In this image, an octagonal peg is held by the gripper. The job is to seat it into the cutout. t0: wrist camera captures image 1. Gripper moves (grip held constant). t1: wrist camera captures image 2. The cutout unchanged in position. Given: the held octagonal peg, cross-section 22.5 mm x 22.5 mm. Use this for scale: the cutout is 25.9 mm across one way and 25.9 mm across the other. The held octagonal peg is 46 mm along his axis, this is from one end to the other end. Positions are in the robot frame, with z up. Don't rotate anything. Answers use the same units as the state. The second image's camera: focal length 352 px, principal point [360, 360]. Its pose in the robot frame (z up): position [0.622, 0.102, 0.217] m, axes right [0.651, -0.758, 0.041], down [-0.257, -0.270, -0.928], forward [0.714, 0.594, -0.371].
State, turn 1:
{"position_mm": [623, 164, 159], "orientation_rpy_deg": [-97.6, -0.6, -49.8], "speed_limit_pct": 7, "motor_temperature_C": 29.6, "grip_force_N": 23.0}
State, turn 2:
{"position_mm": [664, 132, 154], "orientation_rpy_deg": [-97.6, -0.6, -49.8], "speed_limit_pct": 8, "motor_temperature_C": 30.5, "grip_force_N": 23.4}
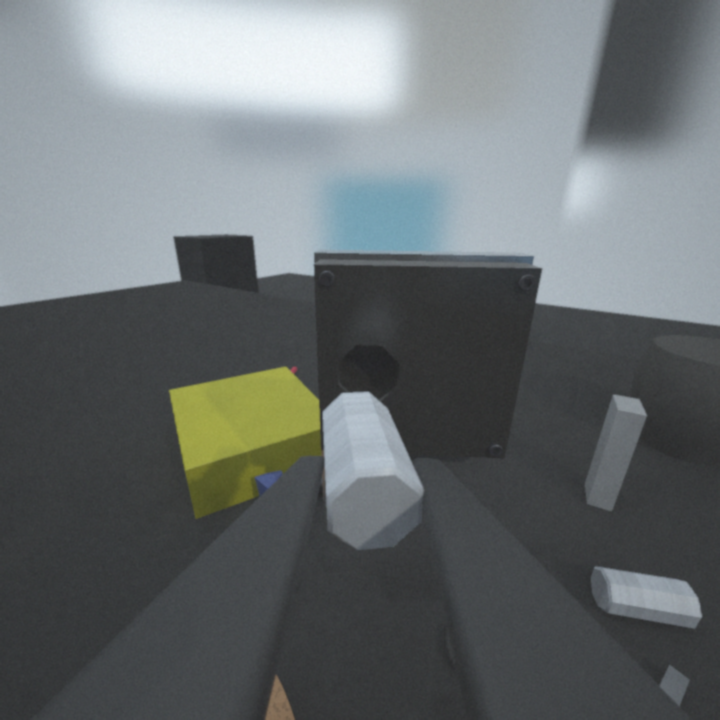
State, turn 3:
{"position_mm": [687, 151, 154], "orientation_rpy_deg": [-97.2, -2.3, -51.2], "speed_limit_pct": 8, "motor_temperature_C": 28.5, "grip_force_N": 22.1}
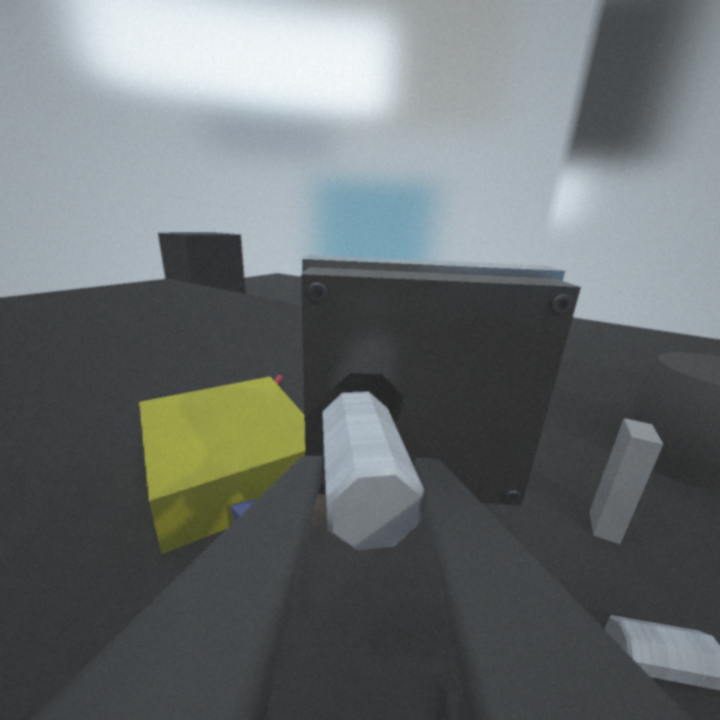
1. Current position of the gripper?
[687, 151, 154]
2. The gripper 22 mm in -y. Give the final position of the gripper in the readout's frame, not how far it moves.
[687, 129, 154]
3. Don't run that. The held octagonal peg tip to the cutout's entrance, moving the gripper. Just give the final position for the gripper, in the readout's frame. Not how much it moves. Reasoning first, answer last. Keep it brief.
Now at [687, 151, 154]
Move by [7, 2, 2]
x: 687 + 7 = 694
y: 151 + 2 = 153
z: 154 + 2 = 156
So: [694, 153, 156]
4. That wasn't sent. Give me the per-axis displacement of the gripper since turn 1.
[64, -13, -5]
